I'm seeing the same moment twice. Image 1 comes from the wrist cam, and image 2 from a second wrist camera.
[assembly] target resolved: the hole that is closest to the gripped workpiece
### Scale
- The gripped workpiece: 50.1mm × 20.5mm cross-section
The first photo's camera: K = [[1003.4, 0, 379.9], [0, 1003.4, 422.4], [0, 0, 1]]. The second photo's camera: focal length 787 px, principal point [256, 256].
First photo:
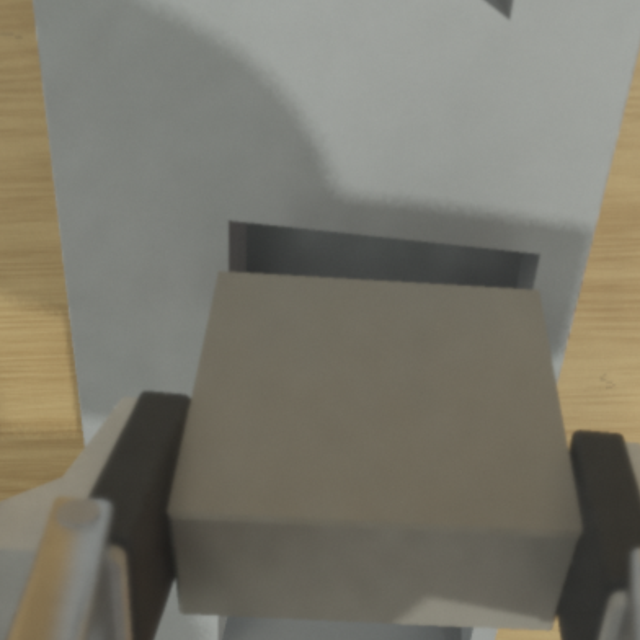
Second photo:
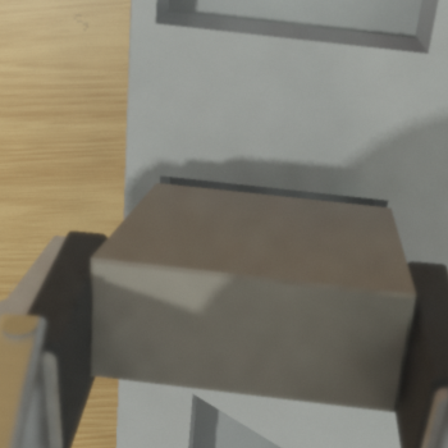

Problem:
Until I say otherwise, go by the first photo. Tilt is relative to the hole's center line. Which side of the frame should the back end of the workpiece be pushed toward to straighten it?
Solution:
Left
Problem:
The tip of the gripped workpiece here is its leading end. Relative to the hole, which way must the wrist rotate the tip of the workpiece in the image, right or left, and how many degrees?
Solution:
Right, 3 degrees
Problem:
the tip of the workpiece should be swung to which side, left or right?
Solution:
right
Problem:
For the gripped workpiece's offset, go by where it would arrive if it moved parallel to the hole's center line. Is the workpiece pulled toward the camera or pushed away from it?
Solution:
pushed
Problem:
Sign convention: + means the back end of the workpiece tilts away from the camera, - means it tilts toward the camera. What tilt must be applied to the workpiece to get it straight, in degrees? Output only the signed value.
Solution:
-6
